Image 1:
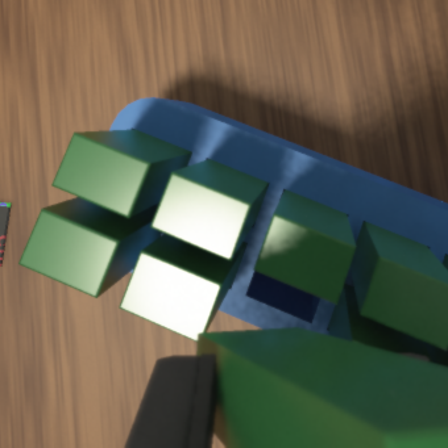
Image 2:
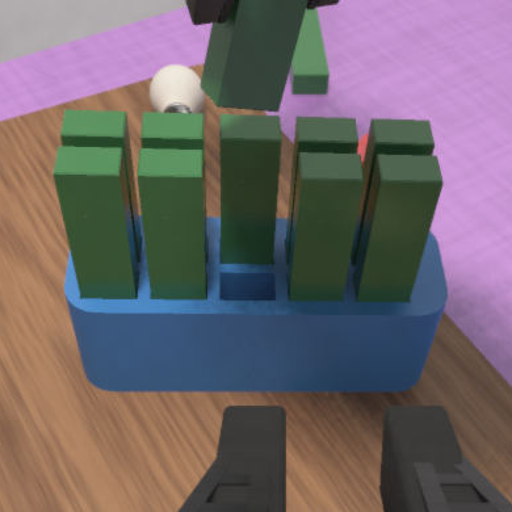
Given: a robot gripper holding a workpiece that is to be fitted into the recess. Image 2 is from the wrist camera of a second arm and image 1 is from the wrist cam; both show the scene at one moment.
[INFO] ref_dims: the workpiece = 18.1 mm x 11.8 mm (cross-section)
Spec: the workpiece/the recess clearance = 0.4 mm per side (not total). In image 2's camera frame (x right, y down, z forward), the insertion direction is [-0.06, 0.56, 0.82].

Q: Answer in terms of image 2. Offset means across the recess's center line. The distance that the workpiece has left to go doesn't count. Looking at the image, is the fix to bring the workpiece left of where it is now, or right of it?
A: The fix is to bring it right.
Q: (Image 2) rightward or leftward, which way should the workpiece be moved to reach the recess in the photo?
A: rightward
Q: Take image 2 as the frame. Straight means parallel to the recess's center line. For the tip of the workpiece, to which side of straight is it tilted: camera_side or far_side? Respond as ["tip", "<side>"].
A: ["tip", "camera_side"]
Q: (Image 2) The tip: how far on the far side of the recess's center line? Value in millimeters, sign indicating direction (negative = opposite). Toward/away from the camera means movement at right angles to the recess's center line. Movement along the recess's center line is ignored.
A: -0.1
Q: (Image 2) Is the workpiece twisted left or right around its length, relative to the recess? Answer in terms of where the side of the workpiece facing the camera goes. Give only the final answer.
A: Right
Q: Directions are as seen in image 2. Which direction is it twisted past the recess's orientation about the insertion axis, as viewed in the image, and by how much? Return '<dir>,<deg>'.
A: counterclockwise,22
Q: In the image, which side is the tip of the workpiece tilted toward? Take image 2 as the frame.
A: Left
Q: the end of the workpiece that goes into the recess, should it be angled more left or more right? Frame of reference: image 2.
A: right
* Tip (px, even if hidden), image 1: (248, 367)
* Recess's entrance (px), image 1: (286, 285)
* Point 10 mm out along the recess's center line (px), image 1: (285, 294)
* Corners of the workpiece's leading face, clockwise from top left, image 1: (198, 335), (295, 329), (297, 400), (198, 408)
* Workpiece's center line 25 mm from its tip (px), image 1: (284, 389)
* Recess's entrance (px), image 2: (247, 286)
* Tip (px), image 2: (239, 100)
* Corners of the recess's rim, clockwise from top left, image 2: (219, 272), (274, 273), (275, 300), (219, 300)
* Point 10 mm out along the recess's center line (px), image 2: (248, 266)
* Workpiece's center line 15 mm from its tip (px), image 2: (252, 42)
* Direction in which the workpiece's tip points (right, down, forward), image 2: [-0.26, 0.75, 0.61]
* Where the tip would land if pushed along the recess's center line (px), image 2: (236, 286)
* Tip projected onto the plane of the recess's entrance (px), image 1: (273, 280)
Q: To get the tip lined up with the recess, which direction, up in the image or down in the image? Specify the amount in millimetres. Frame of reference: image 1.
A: 1.3 mm down
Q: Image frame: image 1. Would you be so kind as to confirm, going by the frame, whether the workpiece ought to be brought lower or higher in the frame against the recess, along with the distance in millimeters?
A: Lower, 1.3 mm
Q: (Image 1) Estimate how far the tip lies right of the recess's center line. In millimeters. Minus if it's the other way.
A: -3.6
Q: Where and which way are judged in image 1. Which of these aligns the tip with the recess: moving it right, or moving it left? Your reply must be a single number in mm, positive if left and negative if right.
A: -3.6
